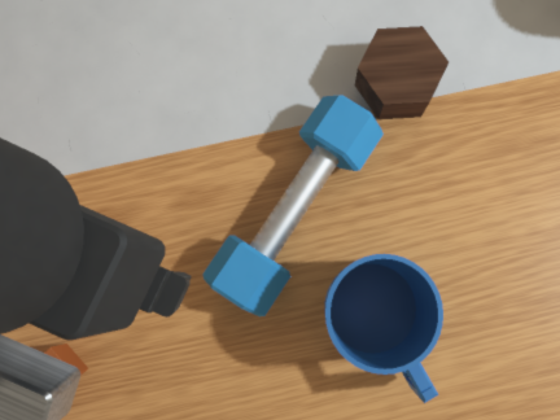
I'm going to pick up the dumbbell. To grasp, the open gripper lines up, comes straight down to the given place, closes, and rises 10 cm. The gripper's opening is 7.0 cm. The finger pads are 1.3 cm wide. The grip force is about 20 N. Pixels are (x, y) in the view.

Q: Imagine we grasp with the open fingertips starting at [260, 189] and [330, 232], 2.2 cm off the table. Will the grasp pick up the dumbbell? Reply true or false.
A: true
